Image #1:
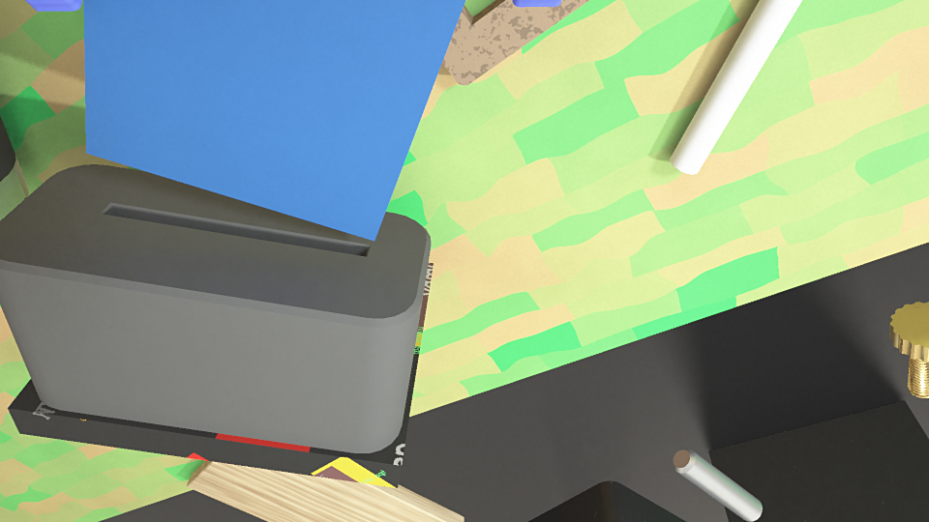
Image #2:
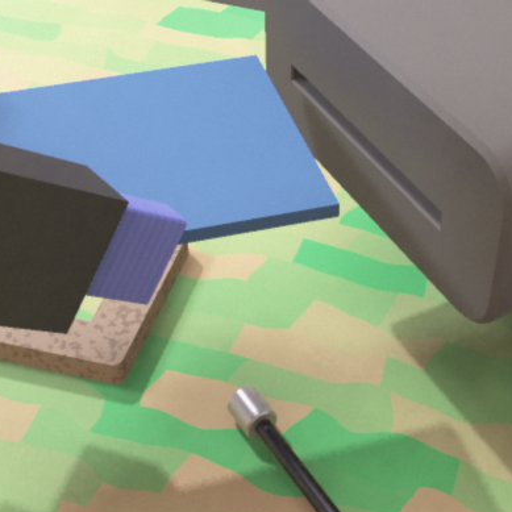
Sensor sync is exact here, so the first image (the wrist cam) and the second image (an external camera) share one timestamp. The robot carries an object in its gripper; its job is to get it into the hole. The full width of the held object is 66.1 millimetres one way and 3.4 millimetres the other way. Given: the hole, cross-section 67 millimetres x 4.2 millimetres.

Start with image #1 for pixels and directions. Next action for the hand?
Swing the object's rear end 11 degrees left and 6 degrees farther from the camera, pivoting on its leading end. Twist it 3 degrees clockwise, as seen from its rear end. Shift the object 1 mm left and 8 mm farther from the camera. Then slide it straight in.
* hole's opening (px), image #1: (238, 229)
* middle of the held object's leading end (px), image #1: (239, 195)
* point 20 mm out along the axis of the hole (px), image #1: (233, 162)
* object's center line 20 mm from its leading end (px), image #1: (252, 124)
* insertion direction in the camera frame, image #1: [-0.16, 0.77, 0.62]
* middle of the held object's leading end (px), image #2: (294, 128)
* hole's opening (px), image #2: (359, 140)
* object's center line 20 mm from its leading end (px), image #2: (210, 142)
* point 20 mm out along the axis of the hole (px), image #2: (285, 166)
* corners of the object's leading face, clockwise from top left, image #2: (257, 54), (340, 203), (339, 216), (257, 66)
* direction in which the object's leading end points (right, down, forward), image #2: [0.97, -0.18, 0.17]
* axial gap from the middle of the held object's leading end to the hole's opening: 16 mm
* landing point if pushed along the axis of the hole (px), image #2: (353, 109)
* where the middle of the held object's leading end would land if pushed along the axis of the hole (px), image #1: (243, 247)
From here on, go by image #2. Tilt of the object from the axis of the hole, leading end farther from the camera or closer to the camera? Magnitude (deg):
8 degrees closer
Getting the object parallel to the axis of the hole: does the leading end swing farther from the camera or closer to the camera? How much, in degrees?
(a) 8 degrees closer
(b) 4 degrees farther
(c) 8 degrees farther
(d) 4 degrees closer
c
